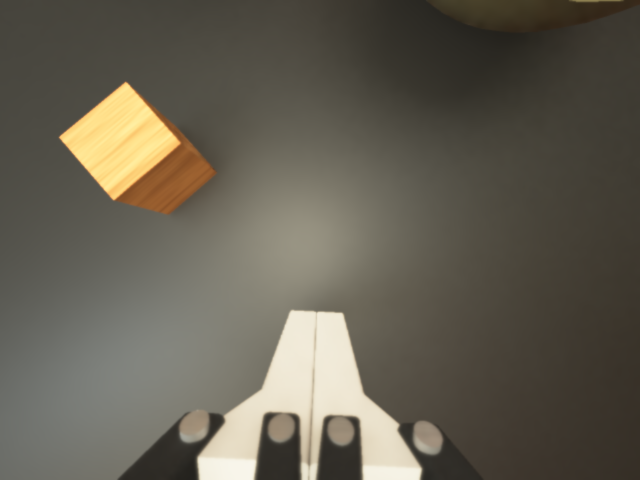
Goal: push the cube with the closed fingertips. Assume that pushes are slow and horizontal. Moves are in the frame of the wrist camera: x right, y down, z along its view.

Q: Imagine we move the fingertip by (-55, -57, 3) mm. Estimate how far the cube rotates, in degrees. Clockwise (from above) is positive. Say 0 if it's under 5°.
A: 0
